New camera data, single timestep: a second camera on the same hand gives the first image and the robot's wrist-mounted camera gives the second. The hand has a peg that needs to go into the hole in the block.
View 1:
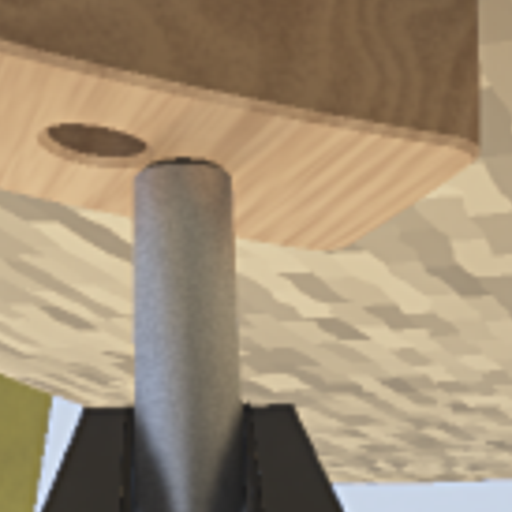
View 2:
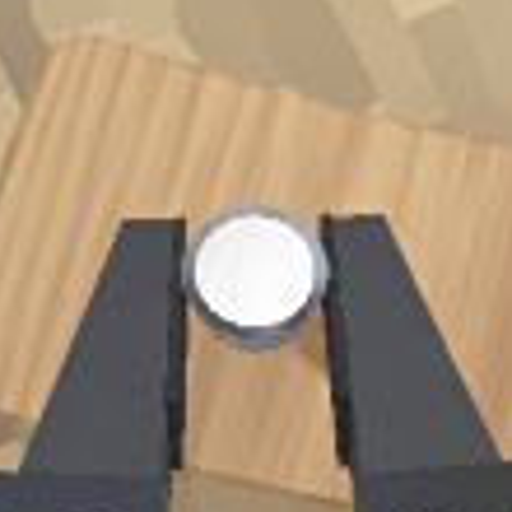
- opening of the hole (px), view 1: (95, 147)
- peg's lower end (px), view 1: (182, 170)
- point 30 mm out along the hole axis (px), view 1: (57, 381)
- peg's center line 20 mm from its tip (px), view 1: (185, 325)
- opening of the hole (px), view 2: (349, 324)
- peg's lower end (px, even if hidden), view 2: (255, 303)
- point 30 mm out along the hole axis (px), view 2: (409, 311)
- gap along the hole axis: 0.7 mm
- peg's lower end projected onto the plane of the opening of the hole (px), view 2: (254, 303)
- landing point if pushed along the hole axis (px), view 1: (182, 165)

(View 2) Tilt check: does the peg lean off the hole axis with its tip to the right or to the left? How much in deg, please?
8 degrees right

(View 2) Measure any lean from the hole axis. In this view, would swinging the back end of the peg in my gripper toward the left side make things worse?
Yes

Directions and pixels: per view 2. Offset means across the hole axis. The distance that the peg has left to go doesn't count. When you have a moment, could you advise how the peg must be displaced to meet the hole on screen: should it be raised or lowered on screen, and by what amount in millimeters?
Lowered, 2.6 mm
